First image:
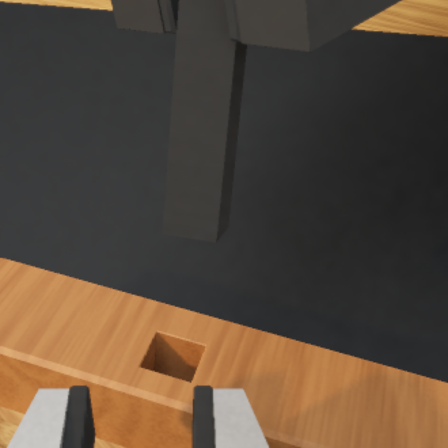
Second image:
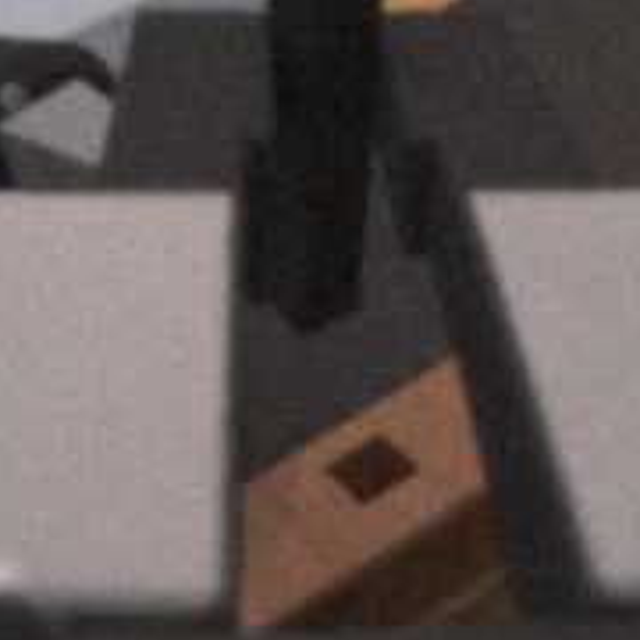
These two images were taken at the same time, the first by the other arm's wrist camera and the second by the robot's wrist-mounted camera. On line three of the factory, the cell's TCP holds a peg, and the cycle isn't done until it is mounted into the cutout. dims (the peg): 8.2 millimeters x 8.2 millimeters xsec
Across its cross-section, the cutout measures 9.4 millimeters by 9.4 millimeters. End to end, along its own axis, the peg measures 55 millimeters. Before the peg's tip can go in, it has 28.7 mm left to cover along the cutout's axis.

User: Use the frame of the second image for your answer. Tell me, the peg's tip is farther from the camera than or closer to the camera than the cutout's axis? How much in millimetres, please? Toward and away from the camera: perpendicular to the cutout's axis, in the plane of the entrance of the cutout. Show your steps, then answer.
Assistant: The second image: tip at (310, 301), cutout at (371, 468)
The first image: tip at (196, 230), cutout at (173, 355)
Let g be the gap along the axis, d the offset away from the second image's camera, and s the offset to the right in the second image
s ≈ -1.8 mm
In the second image it looks 20.7 mm out along the axis: 0.71 g + 0.71 d + 0.01 s = 20.7
In the first image it looks 18.9 mm out along the axis: 0.7 g - 0.58 d + 0.42 s = 18.9
Solving: g = 28.6 mm, d = 0.6 mm
Final answer: 0.6 mm farther
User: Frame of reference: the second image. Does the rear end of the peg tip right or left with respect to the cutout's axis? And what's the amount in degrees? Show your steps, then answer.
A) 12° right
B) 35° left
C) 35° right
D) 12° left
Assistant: Tip at (310, 301)
30 mm back along its center line: (319, 110)
If it were straight, that would be at (250, 83)
The difference has a component of 59.2 px right
At about 9.63 px/mm, that's 59.2 / 9.63 = 6.1 mm
Its rear end leans asin(6.1 / 30) = 12° that way, so its tip points left
Final answer: A
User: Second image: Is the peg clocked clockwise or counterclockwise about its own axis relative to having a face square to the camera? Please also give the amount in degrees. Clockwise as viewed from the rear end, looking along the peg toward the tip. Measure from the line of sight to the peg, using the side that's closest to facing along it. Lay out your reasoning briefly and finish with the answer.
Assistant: Across its tip, its midline runs from (280, 315) to (339, 287)
Square to the camera, that would run from (275, 300) to (345, 303)
So it's rolled about 35° counterclockwise
Final answer: 35° counterclockwise
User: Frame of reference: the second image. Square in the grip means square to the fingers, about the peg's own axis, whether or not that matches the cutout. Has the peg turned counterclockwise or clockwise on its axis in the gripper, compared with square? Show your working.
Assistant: Across its tip, its midline runs from (280, 315) to (339, 287)
Square in the fingers, that would run from (275, 301) to (345, 301)
So it's rolled about 31° counterclockwise
Final answer: counterclockwise
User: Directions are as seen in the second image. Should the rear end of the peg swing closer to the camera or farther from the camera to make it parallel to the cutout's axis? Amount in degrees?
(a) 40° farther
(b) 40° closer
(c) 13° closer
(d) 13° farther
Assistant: d
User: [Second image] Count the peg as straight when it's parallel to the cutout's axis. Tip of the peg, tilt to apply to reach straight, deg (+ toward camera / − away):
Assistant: 13°
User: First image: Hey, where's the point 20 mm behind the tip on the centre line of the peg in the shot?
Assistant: (207, 97)
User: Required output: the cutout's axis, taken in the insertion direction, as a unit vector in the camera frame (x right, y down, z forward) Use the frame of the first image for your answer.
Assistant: [-0.09, 0.81, 0.59]
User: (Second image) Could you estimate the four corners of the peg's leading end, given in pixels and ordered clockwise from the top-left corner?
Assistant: (262, 293), (320, 265), (359, 310), (300, 339)
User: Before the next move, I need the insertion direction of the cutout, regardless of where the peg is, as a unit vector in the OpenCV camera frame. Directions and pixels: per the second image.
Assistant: [0.24, 0.86, 0.45]
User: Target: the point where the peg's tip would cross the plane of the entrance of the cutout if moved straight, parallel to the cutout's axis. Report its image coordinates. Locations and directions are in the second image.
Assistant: (357, 469)
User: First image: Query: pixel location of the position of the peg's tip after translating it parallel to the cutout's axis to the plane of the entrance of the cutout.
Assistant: (179, 362)
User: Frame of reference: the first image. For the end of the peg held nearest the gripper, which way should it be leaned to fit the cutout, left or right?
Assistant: right
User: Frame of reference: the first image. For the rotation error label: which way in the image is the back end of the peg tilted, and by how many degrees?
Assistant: Left, 2°
